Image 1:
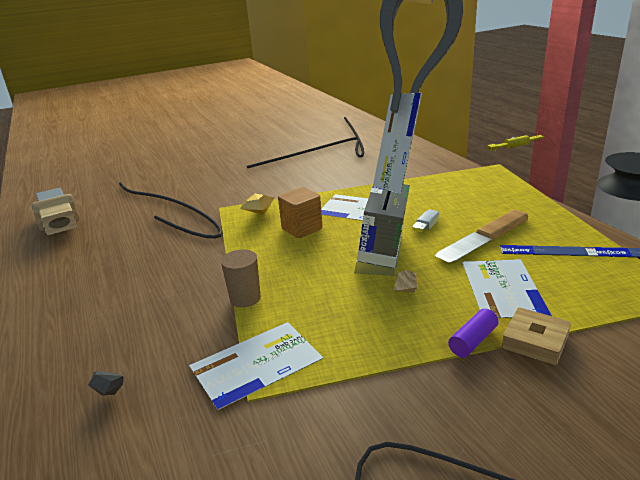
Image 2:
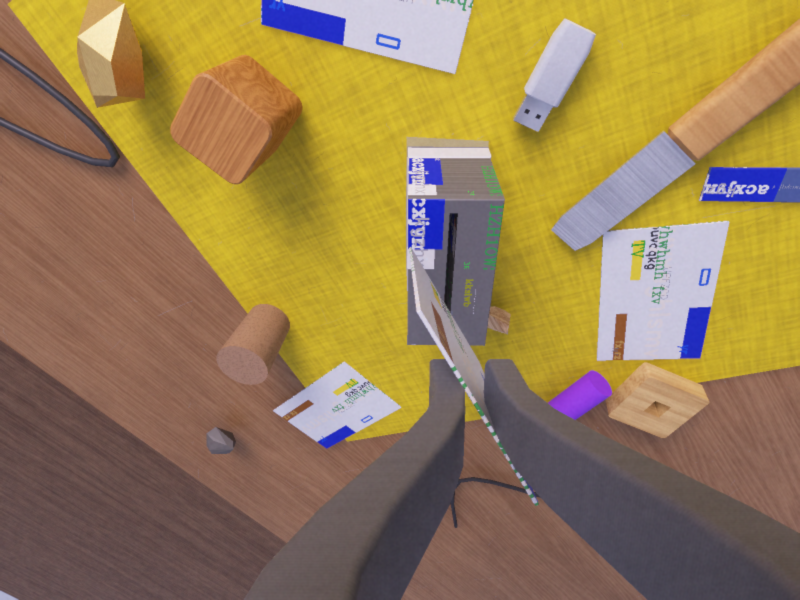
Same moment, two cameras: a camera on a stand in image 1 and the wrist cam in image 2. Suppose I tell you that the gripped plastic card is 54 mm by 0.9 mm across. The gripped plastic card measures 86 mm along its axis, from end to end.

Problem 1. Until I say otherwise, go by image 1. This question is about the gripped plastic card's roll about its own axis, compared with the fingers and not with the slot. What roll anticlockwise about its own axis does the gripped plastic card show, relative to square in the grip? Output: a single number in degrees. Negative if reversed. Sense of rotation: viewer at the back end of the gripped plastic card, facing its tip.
+31
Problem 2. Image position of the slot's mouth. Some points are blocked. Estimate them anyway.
(387, 196)
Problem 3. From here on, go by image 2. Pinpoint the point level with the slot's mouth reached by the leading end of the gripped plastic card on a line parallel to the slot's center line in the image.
(443, 291)
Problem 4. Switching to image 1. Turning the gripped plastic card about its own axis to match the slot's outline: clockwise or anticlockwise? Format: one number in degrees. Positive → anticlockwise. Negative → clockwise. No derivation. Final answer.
-31
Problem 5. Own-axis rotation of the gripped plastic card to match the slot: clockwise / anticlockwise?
Clockwise
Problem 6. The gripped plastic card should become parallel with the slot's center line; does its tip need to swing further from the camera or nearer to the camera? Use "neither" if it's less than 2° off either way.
Further
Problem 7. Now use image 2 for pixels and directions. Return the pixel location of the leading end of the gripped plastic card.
(445, 306)
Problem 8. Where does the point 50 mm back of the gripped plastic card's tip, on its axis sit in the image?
(460, 353)
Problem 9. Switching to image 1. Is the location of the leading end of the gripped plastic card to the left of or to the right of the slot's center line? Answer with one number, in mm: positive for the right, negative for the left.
-2.3
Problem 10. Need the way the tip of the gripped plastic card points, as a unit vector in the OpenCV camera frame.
[-0.18, 0.97, 0.16]
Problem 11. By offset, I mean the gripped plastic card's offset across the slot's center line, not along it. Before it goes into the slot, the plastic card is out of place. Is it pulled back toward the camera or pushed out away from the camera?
Pulled back
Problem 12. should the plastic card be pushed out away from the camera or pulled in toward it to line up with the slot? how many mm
pushed out away from the camera, 7.2 mm
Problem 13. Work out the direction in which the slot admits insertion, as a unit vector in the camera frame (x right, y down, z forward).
[-0.08, 0.85, 0.52]
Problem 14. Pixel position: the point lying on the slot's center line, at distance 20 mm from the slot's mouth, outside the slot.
(390, 176)
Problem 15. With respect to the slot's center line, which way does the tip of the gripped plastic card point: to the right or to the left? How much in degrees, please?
Left, 2°
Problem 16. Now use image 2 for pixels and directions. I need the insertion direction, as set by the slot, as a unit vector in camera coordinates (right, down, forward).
[0.02, -0.59, 0.81]
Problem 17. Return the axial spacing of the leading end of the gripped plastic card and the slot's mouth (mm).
9.6 mm
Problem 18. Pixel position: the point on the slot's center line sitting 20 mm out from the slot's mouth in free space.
(452, 308)
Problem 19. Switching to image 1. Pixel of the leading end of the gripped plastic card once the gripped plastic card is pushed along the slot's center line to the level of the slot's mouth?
(384, 199)
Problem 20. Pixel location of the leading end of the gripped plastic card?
(386, 190)
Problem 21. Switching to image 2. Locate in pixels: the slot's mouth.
(449, 277)
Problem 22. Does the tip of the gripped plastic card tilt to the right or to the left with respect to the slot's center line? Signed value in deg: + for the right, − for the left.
-4
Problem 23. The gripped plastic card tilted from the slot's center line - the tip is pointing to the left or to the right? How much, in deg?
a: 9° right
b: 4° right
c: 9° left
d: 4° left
d
